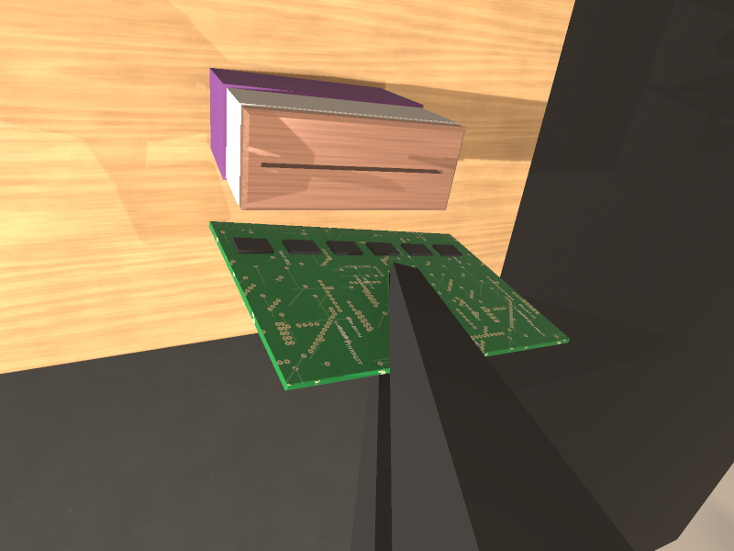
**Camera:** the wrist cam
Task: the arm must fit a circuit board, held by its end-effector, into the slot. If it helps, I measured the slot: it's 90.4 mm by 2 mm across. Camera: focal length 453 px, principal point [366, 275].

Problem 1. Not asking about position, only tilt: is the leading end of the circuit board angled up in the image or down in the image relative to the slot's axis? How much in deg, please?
up, 8 degrees
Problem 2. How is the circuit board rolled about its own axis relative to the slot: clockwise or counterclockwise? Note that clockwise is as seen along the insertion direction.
clockwise
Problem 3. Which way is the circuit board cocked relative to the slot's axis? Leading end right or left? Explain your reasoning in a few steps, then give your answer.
Leading end at [349, 230]
20 mm back along its center line: [379, 264]
If it were straight, that would be at [373, 258]
The difference has a component of 6.6 px right
At about 3.18 px/mm, that's 6.6 / 3.18 = 2.1 mm
Its rear end leans asin(2.1 / 20) = 6° that way, so its leading end points left
Final answer: left
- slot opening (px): [359, 168]
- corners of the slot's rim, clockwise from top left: [265, 162], [440, 169], [439, 173], [265, 167]
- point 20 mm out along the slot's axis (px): [377, 182]
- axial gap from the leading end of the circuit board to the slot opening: 63.8 mm
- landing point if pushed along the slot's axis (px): [298, 171]
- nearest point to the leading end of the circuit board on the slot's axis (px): [426, 223]
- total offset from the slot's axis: 28.8 mm
